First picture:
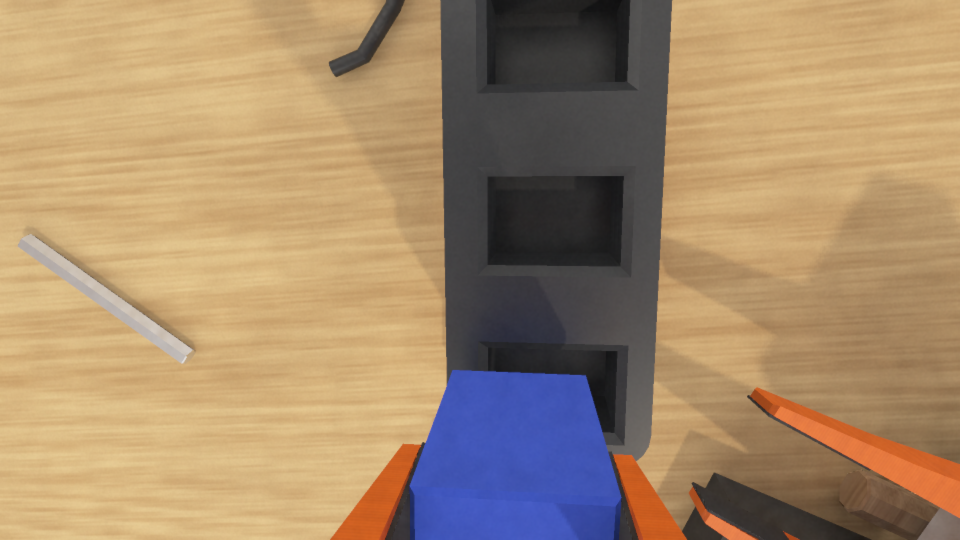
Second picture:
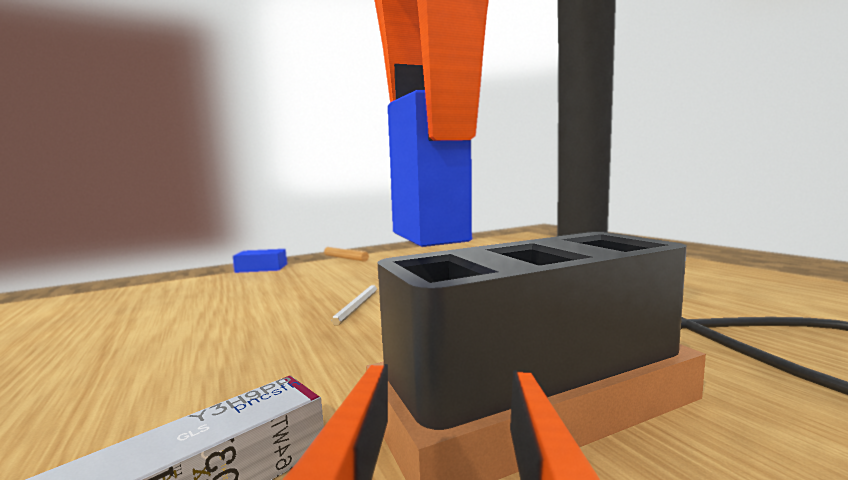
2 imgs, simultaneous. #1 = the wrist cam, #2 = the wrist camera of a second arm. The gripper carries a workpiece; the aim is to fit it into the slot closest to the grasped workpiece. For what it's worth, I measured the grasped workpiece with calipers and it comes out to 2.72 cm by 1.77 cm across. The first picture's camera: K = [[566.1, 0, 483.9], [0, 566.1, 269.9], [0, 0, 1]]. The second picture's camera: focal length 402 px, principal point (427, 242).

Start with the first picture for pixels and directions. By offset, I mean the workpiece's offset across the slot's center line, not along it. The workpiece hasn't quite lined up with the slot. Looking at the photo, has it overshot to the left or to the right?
It has overshot to the left.
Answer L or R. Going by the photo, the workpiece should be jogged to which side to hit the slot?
R
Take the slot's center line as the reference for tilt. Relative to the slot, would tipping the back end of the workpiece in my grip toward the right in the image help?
No
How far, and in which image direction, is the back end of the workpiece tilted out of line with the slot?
2° to the right
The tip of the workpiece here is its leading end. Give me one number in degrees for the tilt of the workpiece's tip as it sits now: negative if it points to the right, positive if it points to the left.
+2°
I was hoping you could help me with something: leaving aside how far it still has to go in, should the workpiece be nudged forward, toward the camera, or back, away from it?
forward
